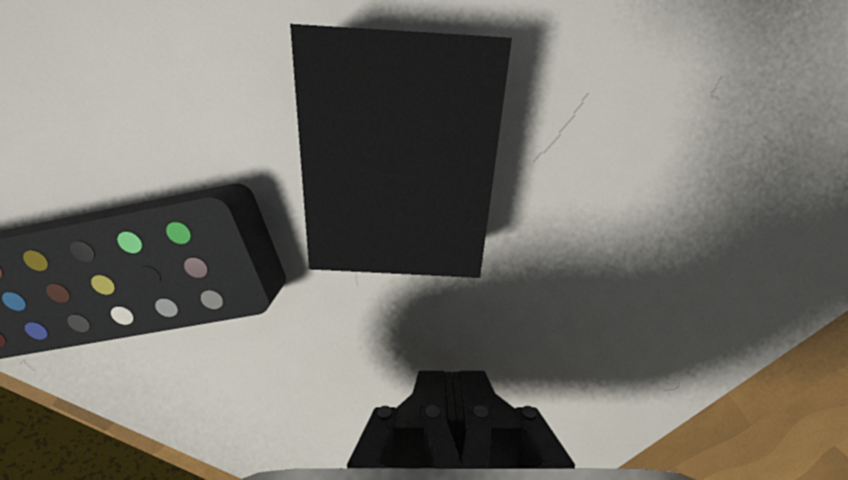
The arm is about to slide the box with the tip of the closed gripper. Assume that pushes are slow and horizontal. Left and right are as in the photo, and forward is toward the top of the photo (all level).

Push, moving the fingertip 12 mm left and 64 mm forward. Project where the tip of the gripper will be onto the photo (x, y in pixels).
(417, 234)

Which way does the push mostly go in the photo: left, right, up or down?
up

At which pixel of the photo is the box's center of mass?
(400, 158)

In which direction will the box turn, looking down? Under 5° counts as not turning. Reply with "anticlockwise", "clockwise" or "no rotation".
no rotation

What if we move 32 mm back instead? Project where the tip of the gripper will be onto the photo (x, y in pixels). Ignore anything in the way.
(448, 450)
